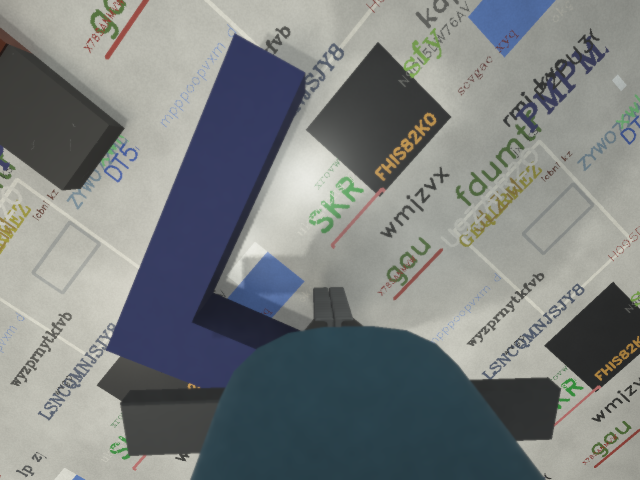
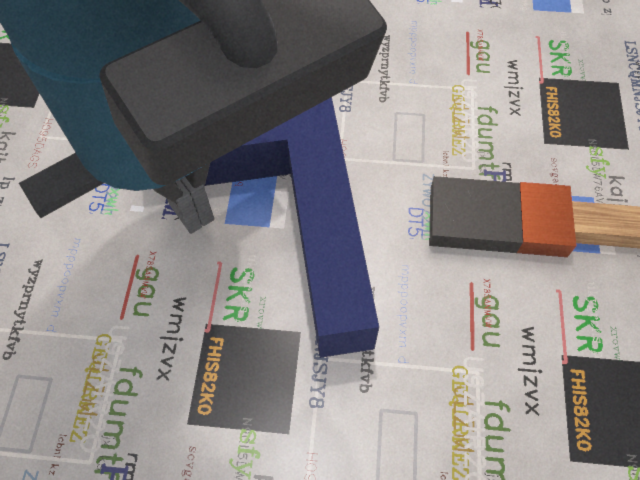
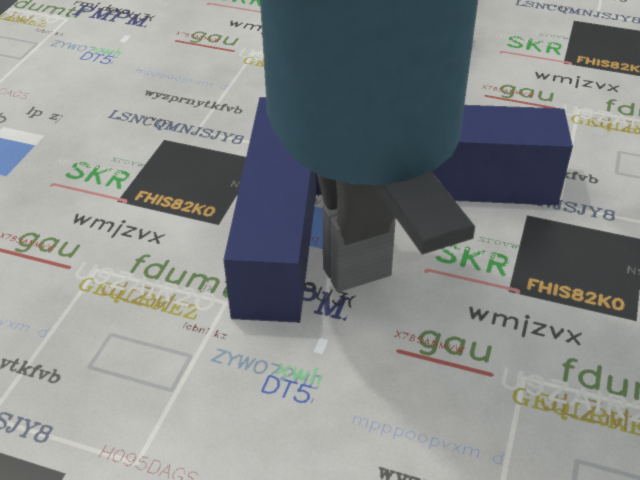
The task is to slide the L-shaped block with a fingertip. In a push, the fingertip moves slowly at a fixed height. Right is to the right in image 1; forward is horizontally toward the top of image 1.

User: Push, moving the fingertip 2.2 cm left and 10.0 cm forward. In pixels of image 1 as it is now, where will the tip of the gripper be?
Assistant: (276, 89)

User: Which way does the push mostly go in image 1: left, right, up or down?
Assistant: up

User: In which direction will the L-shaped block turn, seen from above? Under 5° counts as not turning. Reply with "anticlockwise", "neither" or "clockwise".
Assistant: anticlockwise
